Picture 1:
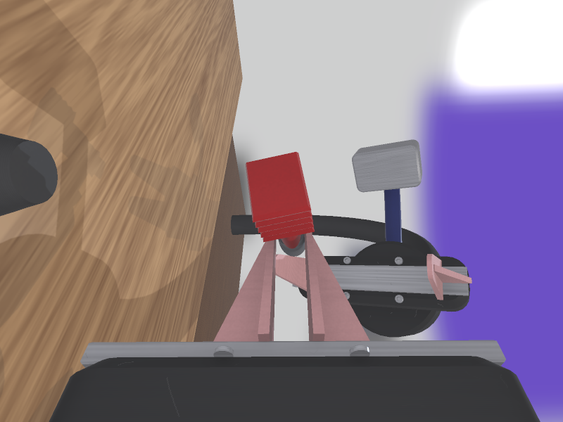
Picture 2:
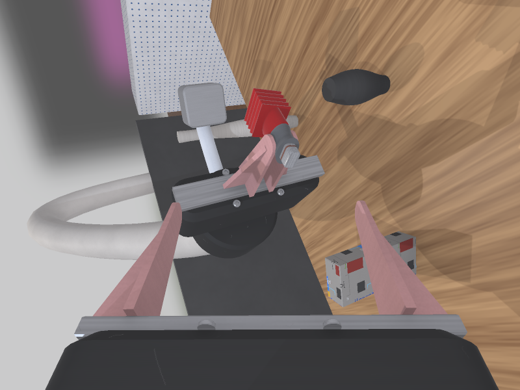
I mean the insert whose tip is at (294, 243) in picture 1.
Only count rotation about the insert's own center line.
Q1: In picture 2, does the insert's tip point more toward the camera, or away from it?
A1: Toward
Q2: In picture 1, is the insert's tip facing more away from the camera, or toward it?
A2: Away
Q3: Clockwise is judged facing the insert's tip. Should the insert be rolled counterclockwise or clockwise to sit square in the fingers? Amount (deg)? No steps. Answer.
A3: Counterclockwise, 9°
